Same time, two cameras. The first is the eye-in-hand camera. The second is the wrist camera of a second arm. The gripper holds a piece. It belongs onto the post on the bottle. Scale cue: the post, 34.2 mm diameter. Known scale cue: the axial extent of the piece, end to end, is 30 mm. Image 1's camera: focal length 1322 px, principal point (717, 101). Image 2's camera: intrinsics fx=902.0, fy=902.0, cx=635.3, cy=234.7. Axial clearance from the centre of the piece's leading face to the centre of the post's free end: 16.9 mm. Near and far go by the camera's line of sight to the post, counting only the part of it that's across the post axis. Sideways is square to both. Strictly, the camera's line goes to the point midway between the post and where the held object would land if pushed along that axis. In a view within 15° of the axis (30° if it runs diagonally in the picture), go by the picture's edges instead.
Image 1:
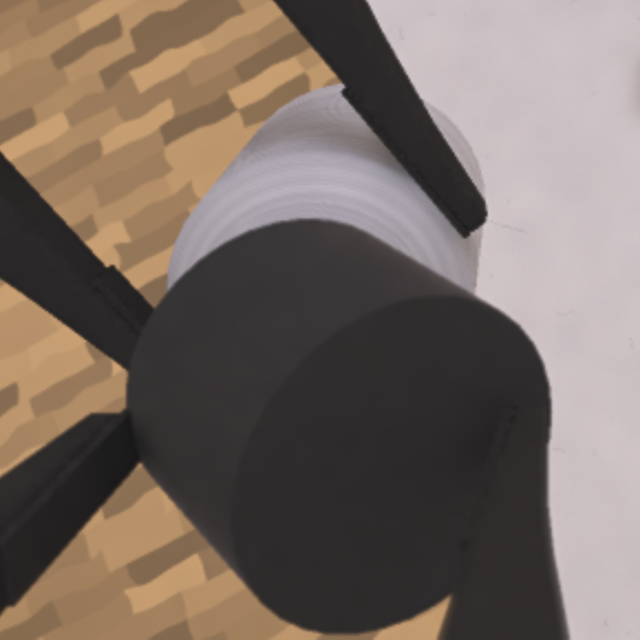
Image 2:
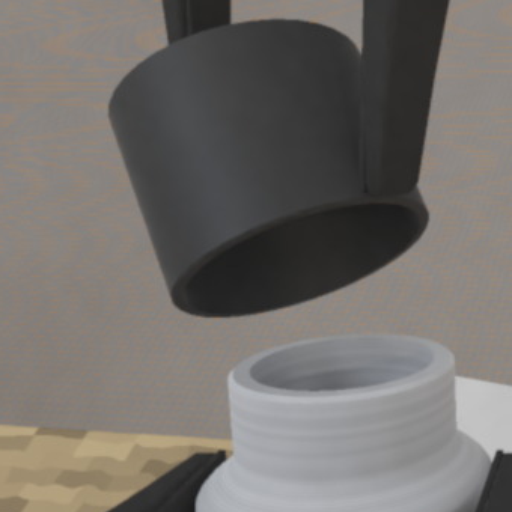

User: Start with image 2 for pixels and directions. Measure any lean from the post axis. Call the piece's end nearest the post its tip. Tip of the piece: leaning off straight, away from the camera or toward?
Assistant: Toward

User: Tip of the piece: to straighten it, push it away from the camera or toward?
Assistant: Away

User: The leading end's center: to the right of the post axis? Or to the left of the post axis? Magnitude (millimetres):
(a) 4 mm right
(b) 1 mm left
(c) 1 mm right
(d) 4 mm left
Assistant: d

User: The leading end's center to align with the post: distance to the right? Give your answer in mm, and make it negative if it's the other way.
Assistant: +4

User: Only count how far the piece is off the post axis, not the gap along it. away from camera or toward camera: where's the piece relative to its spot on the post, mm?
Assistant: toward camera, 2 mm

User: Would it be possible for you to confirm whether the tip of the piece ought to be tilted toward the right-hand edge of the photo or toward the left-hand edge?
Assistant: It ought to be tilted toward the left-hand edge.

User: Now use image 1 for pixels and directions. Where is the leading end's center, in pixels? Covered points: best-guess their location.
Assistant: (284, 366)

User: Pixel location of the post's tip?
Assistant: (301, 347)

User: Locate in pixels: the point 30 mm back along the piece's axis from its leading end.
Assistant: (403, 463)

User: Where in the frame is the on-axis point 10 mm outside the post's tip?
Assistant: (288, 378)

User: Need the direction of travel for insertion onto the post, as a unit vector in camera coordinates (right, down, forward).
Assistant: [-0.14, -0.23, 0.96]

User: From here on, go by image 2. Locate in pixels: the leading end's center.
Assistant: (308, 261)

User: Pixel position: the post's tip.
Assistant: (344, 361)

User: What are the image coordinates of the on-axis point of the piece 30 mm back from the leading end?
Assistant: (244, 96)

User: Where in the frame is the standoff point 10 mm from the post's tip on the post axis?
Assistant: (341, 300)

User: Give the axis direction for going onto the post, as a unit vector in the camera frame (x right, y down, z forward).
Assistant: [0.00, 0.99, 0.16]

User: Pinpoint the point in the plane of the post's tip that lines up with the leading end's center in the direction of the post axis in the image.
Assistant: (315, 367)

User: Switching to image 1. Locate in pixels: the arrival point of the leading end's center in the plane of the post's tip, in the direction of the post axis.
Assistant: (306, 315)

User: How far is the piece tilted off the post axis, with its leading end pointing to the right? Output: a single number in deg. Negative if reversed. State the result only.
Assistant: -32
